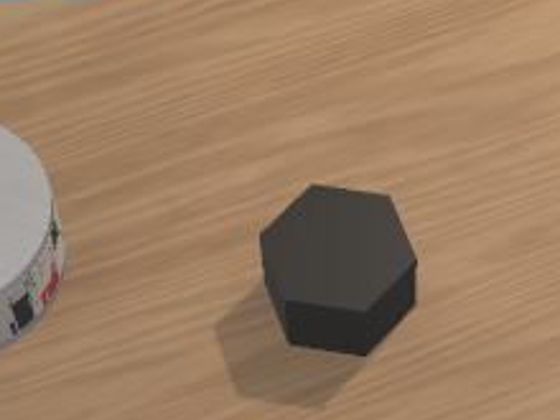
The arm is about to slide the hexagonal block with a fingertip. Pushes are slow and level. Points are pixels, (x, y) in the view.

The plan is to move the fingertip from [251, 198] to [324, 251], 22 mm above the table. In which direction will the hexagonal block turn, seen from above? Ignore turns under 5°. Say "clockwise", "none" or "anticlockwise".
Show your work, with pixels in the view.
In the view, it goes mostly right.
The center of mass is at [338, 270]. Projected to the push's height, it's at [338, 261].
The push's line passes through the center of mass.
Pushing right, through the center of mass, slides it with almost no turn.
Answer: none
